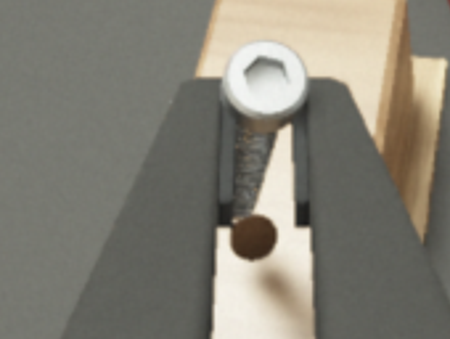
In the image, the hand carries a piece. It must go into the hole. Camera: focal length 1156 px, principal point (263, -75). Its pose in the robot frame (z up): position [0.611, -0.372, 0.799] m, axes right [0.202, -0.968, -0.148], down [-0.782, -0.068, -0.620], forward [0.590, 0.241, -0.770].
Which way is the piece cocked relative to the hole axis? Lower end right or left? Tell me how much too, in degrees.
Left, 11 degrees

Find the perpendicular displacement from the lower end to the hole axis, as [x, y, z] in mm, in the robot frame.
[0.8, 0.0, 0.0]

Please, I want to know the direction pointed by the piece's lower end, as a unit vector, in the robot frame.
[0.08, 0.26, -0.96]

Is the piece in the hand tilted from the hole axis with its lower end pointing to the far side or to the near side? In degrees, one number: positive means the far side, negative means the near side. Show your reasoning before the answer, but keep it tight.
Lower end at (236, 199)
30 mm back along its center line: (256, 118)
If it were straight, that would be at (194, 87)
The difference has a component of 46.0 px to the near side
At about 7.36 px/mm, that's 46.0 / 7.36 = 6.2 mm
Its rear end leans asin(6.2 / 30) = 12° that way, so its lower end points to the far side
=> 12

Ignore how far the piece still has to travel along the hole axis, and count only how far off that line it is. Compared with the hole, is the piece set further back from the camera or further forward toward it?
Further forward

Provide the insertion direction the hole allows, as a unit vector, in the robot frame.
[0.00, 0.00, -1.00]

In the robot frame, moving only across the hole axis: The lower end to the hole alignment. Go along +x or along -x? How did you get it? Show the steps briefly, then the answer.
Move right ≈ 0.4 mm, along [0.52, -0.85, 0.00]
Move to the far side ≈ 0.7 mm, along [0.85, 0.52, 0.00]
x: 0.4 × 0.52 + 0.7 × 0.85 = 0.8 mm
=> +x
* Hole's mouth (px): (253, 237)
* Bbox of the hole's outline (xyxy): [228, 213, 278, 261]
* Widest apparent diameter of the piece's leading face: 42 px
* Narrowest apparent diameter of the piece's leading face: 40 px
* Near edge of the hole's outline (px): (261, 259)
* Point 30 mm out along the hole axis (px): (216, 140)
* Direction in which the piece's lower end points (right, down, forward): [-0.10, 0.51, 0.85]
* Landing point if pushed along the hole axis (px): (252, 242)
